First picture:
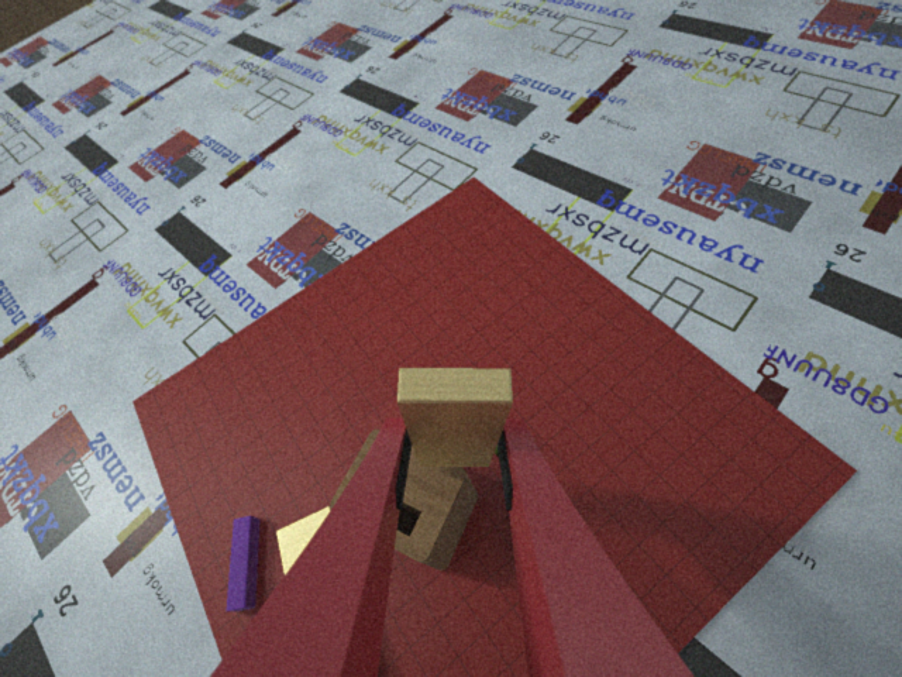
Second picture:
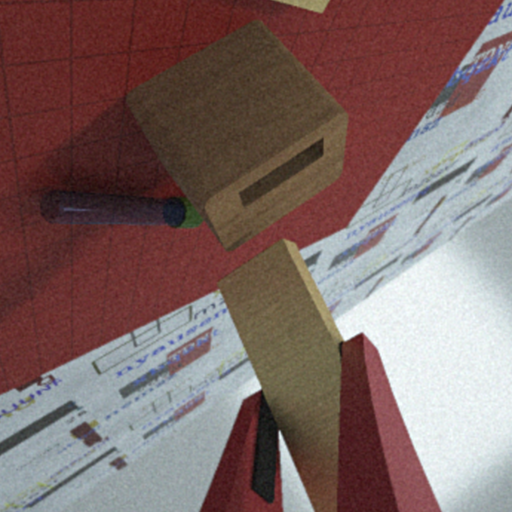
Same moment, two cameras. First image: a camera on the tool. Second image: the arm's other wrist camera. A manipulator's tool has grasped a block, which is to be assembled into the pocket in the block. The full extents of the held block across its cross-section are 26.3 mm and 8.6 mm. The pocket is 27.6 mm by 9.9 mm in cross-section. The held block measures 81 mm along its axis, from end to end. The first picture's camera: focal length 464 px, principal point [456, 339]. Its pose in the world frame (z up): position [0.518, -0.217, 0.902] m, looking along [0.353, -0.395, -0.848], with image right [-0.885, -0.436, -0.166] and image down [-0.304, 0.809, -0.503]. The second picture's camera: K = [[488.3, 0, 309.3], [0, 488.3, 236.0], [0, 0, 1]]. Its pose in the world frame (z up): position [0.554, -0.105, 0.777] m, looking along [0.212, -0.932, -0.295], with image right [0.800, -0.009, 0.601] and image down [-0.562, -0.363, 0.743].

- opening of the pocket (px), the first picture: [385, 508]
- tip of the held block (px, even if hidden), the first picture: [454, 455]
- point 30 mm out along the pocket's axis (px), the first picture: [359, 490]
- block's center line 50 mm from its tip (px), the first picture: [454, 420]
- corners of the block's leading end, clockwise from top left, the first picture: [422, 445], [486, 446], [487, 465], [421, 465]
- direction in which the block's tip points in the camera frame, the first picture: [0.00, 0.43, 0.90]
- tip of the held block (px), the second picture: [255, 261]
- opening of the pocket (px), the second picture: [283, 173]
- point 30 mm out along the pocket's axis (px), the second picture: [352, 256]
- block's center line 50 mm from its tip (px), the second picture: [326, 413]
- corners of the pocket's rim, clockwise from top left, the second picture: [238, 192], [323, 137], [323, 156], [243, 208]
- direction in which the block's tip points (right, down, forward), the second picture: [-0.44, -0.83, 0.34]
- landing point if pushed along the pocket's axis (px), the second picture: [243, 245]
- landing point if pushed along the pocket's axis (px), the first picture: [457, 460]

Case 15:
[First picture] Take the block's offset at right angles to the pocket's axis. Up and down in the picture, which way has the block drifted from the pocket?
Up

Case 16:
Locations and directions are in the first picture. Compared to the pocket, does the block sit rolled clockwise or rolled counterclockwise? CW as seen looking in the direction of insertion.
counterclockwise

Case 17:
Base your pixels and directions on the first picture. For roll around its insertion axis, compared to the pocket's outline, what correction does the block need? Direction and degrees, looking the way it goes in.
Clockwise 25°

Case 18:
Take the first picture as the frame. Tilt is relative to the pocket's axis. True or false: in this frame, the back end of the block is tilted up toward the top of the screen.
False

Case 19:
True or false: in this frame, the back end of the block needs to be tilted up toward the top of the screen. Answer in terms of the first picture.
True

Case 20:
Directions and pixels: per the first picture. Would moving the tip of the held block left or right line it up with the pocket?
left

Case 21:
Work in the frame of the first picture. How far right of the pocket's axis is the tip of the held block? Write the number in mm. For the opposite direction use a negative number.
28.3

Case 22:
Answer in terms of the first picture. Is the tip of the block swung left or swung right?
It's swung left.
